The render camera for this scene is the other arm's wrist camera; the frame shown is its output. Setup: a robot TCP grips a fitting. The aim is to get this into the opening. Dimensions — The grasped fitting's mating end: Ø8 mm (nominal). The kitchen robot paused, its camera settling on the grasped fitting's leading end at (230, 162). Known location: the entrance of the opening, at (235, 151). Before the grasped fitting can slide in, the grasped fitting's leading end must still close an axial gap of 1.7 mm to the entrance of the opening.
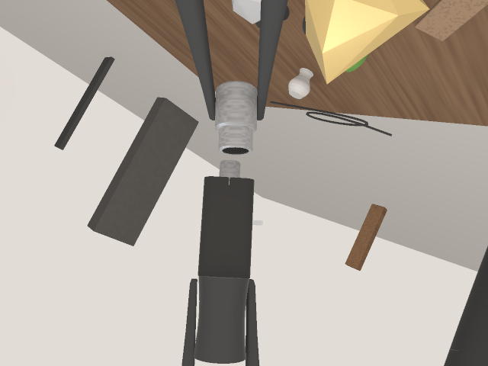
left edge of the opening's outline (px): (223, 150)
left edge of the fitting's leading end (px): (220, 161)
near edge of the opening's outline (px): (235, 147)
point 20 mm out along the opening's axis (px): (234, 205)
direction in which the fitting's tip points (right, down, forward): [0.05, -0.98, 0.18]
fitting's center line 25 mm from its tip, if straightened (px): (229, 226)
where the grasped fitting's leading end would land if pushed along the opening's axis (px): (230, 158)
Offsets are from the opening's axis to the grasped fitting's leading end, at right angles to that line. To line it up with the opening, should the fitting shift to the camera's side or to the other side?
the camera's side
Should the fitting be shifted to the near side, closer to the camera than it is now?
Yes
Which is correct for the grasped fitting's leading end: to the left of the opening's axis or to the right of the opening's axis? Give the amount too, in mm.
2 mm left
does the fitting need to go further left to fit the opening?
no
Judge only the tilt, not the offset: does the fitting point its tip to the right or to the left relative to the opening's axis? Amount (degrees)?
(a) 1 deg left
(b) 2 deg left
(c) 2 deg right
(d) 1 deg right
c
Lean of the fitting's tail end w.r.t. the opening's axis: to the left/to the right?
left
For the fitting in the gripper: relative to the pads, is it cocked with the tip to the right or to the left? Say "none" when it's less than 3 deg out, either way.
none
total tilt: 2 deg
